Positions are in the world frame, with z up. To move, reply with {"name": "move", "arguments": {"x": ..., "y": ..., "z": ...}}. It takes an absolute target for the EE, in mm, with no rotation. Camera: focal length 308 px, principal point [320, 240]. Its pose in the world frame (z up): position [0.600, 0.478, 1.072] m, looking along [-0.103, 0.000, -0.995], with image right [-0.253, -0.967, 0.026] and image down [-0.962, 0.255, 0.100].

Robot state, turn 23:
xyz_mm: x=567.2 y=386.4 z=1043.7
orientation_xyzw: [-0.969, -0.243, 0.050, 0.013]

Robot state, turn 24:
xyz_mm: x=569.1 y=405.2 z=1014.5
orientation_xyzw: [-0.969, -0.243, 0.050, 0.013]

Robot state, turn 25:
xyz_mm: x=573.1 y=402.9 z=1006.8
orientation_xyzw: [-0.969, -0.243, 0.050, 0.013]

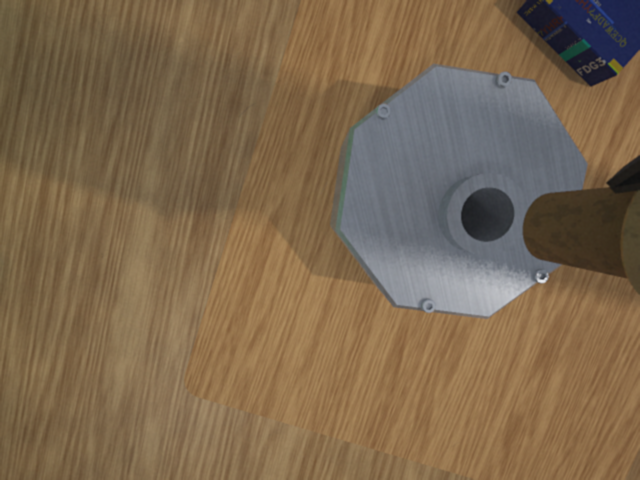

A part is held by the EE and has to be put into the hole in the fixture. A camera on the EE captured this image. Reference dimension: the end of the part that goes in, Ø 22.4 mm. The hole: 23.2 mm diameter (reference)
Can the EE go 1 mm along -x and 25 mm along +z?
{"name": "move", "arguments": {"x": 572.1, "y": 402.9, "z": 1031.8}}

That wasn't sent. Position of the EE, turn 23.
x=567.2 y=386.4 z=1043.7

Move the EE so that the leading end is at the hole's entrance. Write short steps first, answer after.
Now at x=573.1 y=402.9 z=1006.8
Move by x=2.1 y=-3.7 z=-38.3
x: 573.1 + 2.1 = 575.2
y: 402.9 - 3.7 = 399.2
z: 1006.8 - 38.3 = 968.5
Answer: {"name": "move", "arguments": {"x": 575.2, "y": 399.2, "z": 968.5}}
